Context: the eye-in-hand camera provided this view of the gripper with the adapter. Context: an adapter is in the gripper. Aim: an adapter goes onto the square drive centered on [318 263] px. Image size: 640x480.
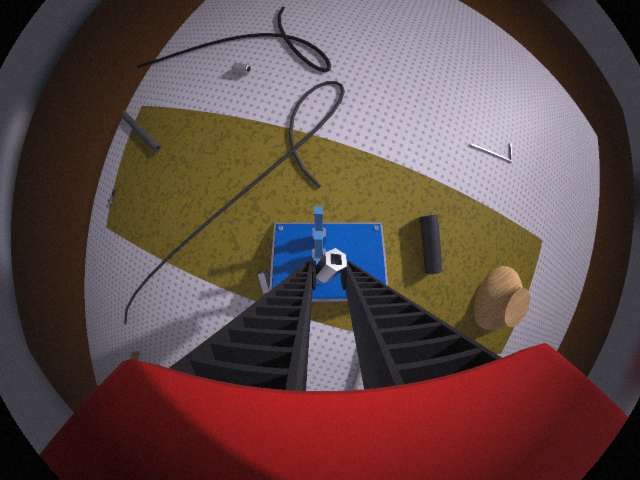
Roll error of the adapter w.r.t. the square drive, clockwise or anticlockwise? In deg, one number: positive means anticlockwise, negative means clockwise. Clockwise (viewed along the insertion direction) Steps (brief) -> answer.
Across its leading end, its midline runs from (314, 272) to (333, 273)
Matched to the square drive, that would run from (314, 272) to (333, 273)
So it's rolled about 0°
Answer: 0
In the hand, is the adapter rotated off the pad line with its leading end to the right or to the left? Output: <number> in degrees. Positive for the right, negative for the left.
-17
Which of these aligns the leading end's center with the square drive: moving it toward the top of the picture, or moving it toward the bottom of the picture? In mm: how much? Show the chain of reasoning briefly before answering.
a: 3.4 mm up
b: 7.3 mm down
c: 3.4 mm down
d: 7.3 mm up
Leading end at (324, 272), square drive at (318, 263)
Gap along the axis ≈ 2.4 mm
Pushed straight on, it lands at (324, 273)
Its miss has a component of 10.7 px toward the bottom of the picture
Scale that way ≈ 1.46 px/mm
Offset = 10.7 / 1.46 = 7.3 mm
Answer: d
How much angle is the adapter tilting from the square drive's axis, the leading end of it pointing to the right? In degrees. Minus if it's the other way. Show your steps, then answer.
Leading end at (324, 272)
20 mm back along its center line: (334, 260)
If it were straight, that would be at (324, 265)
The difference has a component of 10.7 px to the right
At about 1.76 px/mm, that's 10.7 / 1.76 = 6.1 mm
Its rear end leans asin(6.1 / 20) = 18° that way, so its leading end points to the left
Answer: -18
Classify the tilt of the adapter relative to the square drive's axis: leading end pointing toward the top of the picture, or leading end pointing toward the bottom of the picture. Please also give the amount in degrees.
Down, 8°
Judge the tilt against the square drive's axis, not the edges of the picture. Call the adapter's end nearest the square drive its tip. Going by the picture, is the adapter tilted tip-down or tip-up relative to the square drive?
tip-down
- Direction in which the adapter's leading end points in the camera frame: [-0.30, 0.50, 0.81]
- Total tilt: 20°
